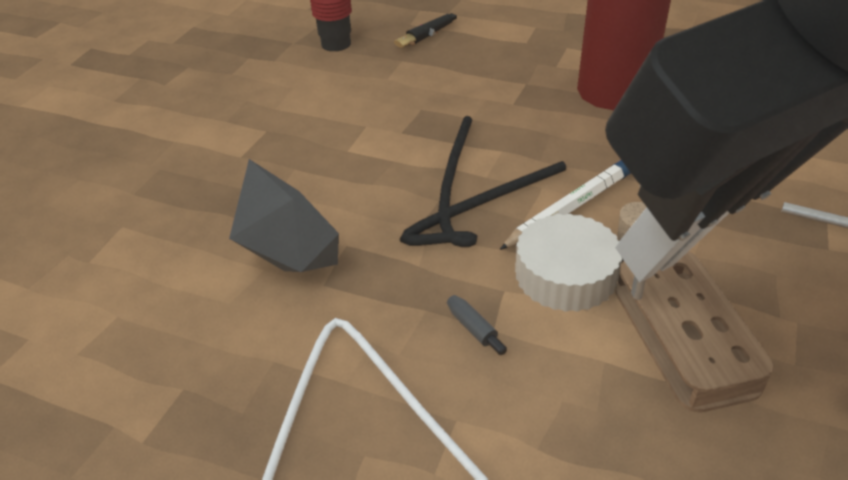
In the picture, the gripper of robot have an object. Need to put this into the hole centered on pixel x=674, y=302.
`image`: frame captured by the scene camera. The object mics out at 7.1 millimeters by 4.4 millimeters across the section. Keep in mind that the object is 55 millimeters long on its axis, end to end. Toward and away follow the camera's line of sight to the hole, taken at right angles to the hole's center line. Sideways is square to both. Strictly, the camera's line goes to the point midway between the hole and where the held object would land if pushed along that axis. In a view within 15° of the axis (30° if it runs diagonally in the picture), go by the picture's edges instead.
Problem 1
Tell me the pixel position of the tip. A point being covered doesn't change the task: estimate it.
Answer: (636, 294)
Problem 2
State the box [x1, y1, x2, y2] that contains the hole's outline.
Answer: [667, 296, 680, 307]
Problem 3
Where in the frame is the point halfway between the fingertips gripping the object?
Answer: (644, 255)
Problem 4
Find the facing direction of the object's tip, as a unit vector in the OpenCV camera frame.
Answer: [0.05, 0.74, 0.67]
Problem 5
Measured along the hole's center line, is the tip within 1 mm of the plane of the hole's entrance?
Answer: yes
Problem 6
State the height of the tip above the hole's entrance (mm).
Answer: 0 mm
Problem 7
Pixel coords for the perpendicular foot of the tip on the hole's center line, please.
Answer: (674, 301)
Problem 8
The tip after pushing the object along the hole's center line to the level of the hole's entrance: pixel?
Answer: (636, 294)
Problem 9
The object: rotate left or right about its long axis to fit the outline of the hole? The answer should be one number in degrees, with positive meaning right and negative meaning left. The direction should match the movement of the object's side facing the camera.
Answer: 3
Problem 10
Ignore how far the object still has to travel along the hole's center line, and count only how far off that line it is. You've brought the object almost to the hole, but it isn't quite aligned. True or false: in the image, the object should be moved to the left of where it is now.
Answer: False
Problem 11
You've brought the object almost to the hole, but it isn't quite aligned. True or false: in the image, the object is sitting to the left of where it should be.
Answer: True
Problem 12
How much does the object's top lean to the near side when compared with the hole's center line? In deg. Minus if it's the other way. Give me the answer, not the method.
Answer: 0
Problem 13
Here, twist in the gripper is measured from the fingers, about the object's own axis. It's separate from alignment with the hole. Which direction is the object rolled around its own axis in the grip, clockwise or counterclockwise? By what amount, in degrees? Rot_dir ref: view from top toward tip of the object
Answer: clockwise, 20 degrees
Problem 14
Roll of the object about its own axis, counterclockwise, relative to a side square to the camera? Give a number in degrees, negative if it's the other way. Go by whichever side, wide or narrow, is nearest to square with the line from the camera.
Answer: 30
